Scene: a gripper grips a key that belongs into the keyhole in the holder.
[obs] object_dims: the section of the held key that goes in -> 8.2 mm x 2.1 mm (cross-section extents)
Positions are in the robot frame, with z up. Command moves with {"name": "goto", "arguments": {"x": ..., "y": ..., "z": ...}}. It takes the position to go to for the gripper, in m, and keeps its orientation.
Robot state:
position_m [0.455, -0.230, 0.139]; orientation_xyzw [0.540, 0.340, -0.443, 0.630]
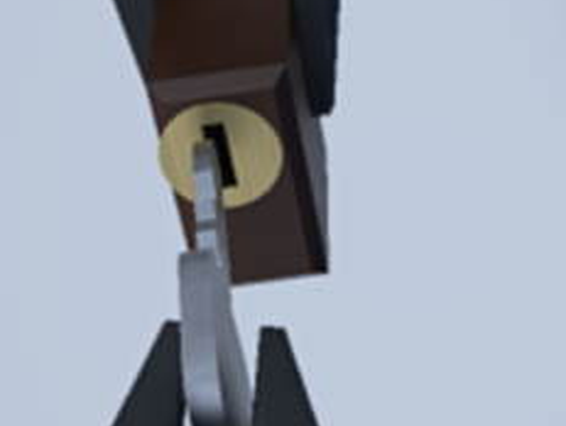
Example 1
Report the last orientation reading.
[0.540, 0.340, -0.443, 0.630]
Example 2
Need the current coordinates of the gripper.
[0.455, -0.230, 0.139]
